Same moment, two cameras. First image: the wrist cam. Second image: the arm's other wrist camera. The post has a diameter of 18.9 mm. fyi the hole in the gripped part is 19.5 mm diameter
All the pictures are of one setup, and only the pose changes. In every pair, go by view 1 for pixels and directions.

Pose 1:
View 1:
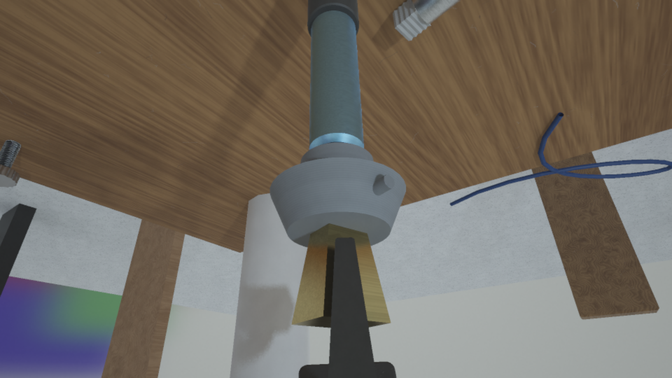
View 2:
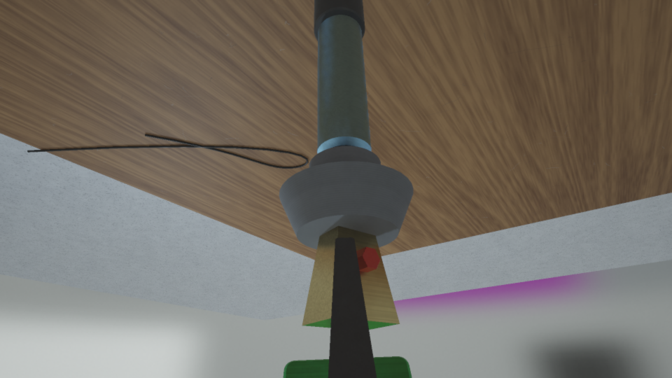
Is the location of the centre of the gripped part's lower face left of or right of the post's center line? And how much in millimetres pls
0.0 mm
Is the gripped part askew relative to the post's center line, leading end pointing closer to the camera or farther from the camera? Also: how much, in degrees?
0°
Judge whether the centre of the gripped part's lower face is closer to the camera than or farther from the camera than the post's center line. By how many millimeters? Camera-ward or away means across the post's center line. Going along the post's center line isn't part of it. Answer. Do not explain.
0.0 mm
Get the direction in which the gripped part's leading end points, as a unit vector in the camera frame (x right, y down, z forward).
[-0.02, -0.88, 0.48]

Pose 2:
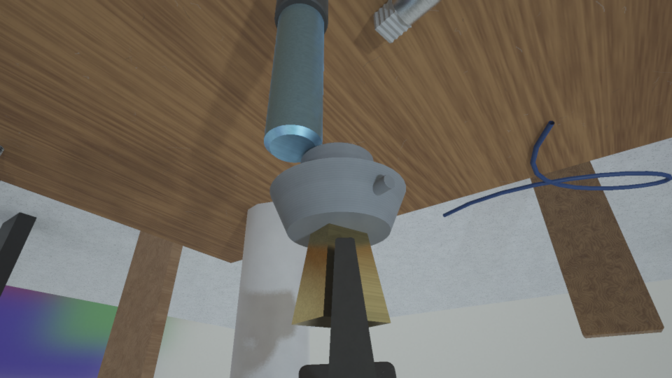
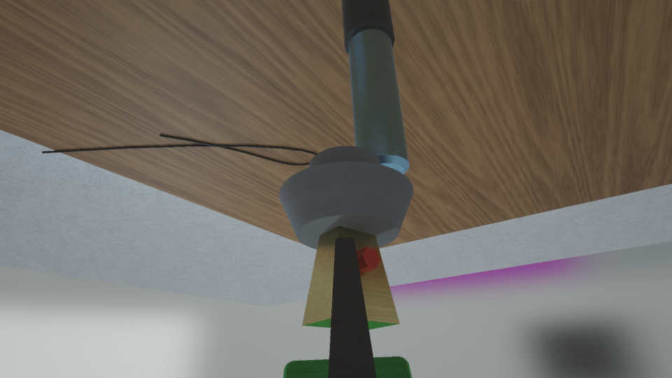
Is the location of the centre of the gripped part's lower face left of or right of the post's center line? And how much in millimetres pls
Right, 14.6 mm
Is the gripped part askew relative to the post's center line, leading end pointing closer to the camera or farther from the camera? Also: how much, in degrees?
Closer, 2°
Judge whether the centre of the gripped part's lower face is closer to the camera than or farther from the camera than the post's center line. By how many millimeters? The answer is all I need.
Farther, 6.2 mm
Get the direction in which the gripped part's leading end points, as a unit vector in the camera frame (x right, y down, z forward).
[-0.02, -0.88, 0.48]

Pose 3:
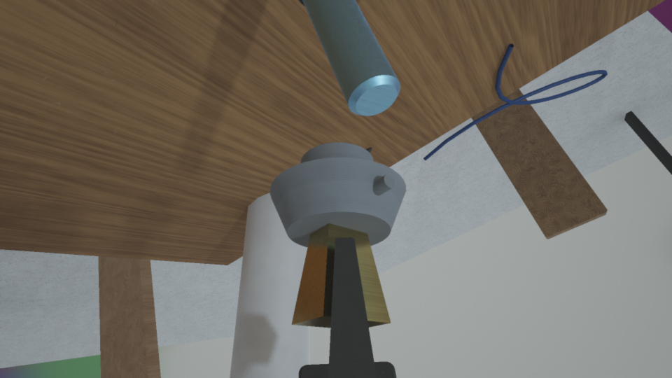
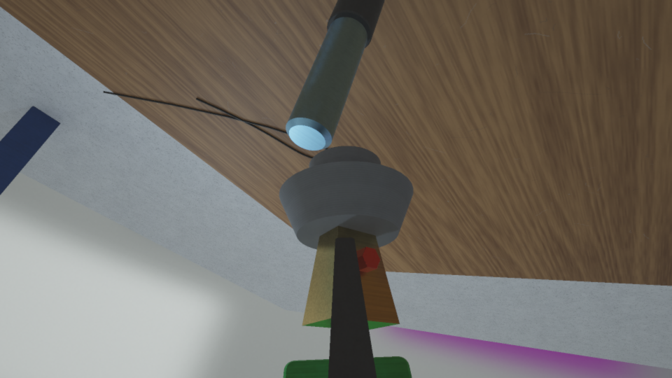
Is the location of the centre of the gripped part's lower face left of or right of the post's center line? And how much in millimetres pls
Left, 20.5 mm
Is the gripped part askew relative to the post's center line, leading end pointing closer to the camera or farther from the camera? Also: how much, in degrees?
Farther, 6°
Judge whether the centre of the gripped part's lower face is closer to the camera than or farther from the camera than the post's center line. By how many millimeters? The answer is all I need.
Farther, 3.1 mm
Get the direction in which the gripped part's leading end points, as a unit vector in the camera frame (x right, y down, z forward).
[-0.02, -0.88, 0.48]

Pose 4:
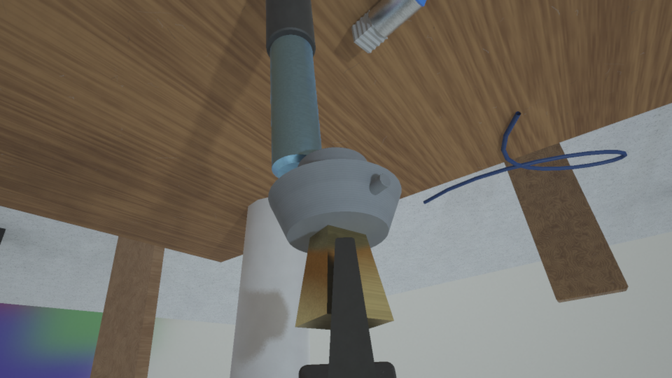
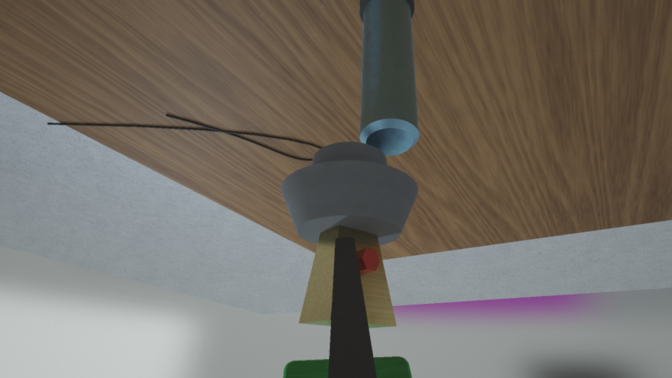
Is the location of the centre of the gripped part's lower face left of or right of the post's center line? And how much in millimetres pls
Right, 12.4 mm
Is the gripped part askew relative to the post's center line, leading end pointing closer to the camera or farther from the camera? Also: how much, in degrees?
Farther, 4°
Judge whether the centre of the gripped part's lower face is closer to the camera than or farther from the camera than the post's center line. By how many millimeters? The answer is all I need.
Closer, 6.7 mm
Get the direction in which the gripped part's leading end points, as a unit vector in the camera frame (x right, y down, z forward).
[-0.06, -0.85, 0.53]

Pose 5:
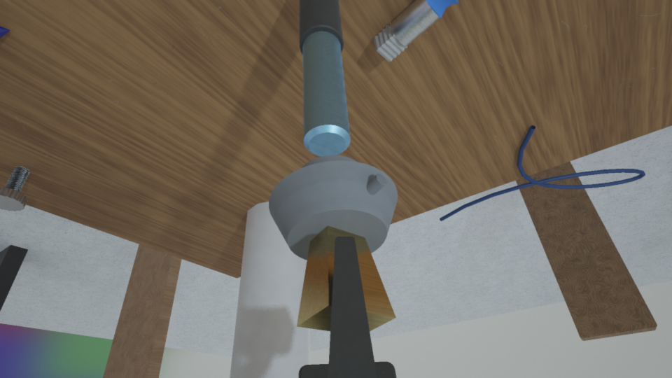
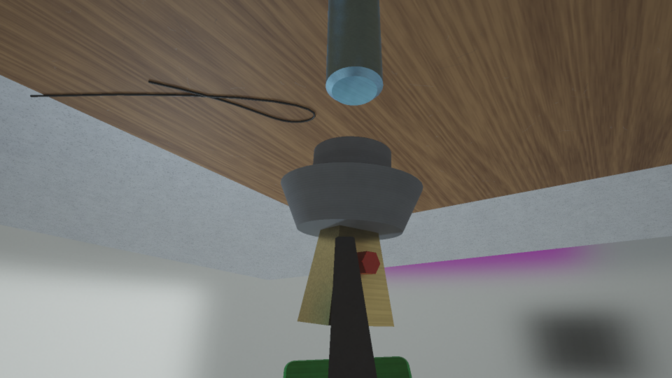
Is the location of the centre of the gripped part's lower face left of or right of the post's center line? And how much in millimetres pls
Right, 0.6 mm
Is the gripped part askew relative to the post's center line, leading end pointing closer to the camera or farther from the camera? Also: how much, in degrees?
Farther, 5°
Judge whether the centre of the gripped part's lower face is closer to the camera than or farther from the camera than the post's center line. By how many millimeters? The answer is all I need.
Closer, 4.9 mm
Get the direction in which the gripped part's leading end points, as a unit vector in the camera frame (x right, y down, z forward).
[-0.09, -0.77, 0.63]
